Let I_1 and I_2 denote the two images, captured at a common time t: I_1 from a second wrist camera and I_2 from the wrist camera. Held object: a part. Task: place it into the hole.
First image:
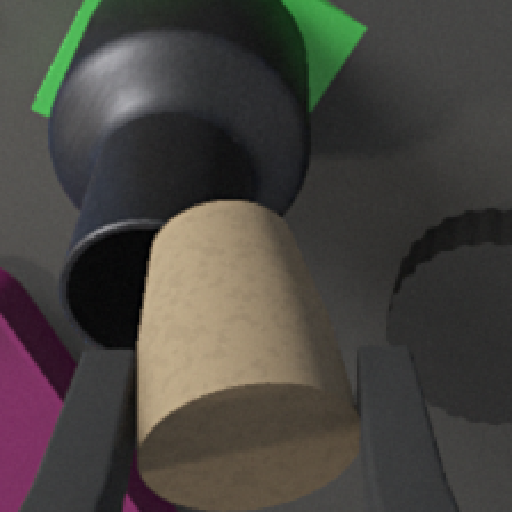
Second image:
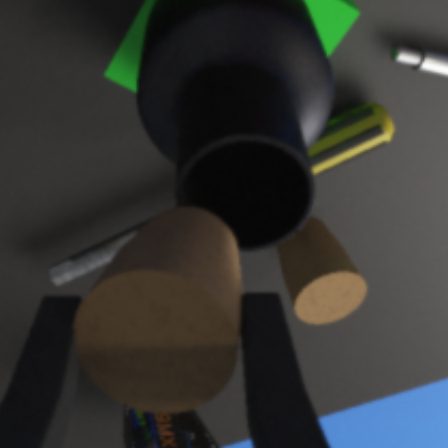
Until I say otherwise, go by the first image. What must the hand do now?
Swing the part's tail end 11° left and 9° closer to the camera, pivoting on its leading end. Shift the part 10.8 mm left and 14.7 mm farther from the camera. Then guide it straight in.

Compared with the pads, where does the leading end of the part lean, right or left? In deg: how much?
Left, 9°
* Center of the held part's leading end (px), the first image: [223, 253]
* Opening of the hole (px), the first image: [151, 298]
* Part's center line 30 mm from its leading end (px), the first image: [245, 405]
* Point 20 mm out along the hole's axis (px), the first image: [136, 377]
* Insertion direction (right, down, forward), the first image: [-0.01, -0.54, 0.84]
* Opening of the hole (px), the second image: [245, 197]
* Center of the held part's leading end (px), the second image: [187, 252]
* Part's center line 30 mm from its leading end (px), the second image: [162, 322]
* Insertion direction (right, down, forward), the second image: [-0.01, -0.54, 0.84]
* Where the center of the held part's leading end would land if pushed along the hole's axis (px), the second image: [188, 241]
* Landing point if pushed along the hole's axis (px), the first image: [224, 238]
